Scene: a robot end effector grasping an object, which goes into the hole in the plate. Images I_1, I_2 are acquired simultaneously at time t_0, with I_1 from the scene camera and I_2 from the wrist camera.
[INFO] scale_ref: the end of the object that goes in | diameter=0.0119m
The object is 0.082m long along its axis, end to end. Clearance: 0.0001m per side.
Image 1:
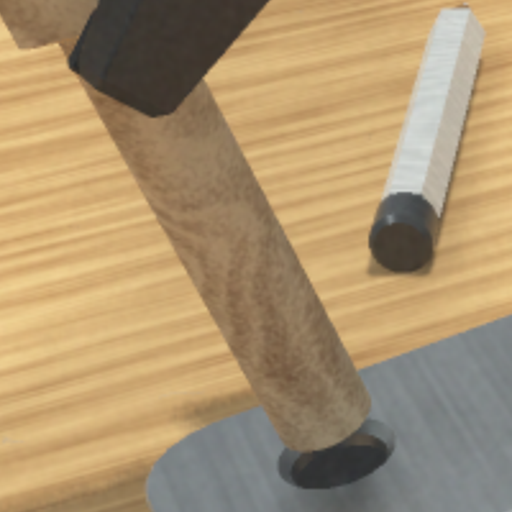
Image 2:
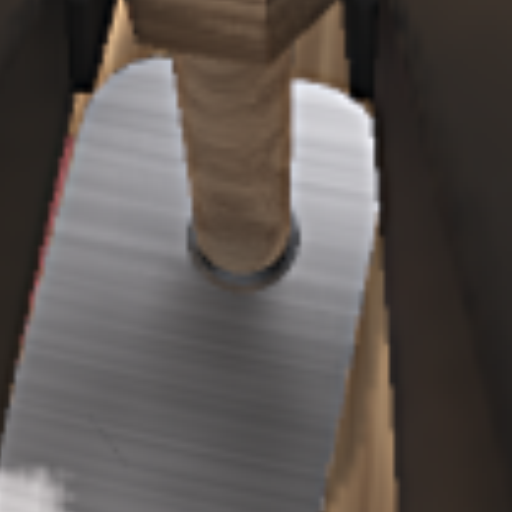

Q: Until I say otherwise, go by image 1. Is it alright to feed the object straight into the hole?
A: Not yet. Tilt the object's rear end 9° right and 3° farther from the camera, pivoting on its tip. Then push it straight in.

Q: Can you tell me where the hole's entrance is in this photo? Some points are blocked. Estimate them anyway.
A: [336, 453]

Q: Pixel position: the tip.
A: [325, 417]

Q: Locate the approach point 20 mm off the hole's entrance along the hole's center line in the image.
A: [291, 312]

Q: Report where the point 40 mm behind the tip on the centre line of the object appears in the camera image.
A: [179, 148]

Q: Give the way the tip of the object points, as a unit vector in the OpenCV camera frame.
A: [0.34, 0.65, 0.68]

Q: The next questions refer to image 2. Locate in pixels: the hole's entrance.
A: [243, 237]

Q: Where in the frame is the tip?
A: [242, 229]

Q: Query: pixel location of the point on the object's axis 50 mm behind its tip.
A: [231, 28]

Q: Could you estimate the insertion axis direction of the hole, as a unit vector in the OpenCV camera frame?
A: [0.05, 0.42, 0.90]

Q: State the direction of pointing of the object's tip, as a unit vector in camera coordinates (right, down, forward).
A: [0.06, 0.57, 0.82]

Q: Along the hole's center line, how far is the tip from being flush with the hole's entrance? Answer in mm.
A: 5.2 mm

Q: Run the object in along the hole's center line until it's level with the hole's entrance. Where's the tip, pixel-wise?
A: [243, 237]

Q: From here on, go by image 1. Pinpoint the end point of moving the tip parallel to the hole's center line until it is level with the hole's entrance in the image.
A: [336, 453]

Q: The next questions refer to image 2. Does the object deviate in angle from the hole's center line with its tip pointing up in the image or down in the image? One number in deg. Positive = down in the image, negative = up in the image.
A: 10

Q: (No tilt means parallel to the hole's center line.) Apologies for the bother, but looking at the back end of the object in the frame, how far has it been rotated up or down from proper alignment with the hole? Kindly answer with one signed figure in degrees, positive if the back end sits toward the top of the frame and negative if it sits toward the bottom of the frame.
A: +10°
